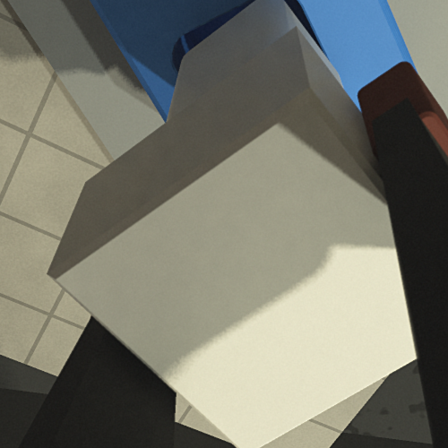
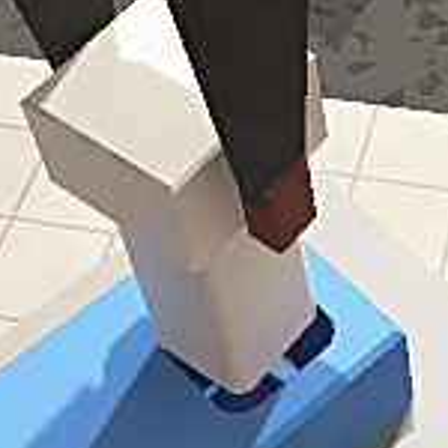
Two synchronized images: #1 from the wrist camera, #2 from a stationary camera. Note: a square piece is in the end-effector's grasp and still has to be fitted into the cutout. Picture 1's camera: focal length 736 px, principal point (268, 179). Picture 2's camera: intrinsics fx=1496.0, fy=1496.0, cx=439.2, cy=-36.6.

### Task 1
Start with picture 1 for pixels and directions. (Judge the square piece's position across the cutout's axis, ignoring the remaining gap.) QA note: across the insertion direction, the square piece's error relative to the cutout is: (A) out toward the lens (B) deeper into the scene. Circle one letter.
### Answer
A

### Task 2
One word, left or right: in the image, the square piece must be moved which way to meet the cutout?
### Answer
left

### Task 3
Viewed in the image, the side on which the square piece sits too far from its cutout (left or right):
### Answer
Right

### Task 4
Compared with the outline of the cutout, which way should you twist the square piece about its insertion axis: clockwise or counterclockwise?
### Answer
Twist it clockwise.

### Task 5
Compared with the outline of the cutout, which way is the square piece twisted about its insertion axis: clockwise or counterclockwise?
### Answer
It's twisted counterclockwise.

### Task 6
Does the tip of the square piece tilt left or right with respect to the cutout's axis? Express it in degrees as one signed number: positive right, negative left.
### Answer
-1
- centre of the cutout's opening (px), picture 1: (257, 75)
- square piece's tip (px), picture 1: (261, 74)
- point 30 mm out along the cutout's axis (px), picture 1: (256, 123)
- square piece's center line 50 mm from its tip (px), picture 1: (266, 164)
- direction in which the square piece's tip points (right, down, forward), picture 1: [-0.03, -0.46, 0.89]
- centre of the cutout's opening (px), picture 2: (246, 332)
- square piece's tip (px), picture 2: (236, 322)
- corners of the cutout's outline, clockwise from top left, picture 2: (148, 332), (257, 248), (344, 331), (234, 423)
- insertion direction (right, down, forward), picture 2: [0.05, 0.71, 0.71]
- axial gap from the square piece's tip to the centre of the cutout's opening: 3.6 mm
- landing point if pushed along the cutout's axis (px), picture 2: (238, 330)
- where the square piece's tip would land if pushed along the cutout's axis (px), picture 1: (261, 69)

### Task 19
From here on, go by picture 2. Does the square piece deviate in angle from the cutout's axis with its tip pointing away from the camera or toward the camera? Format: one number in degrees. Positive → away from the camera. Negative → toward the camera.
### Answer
-1
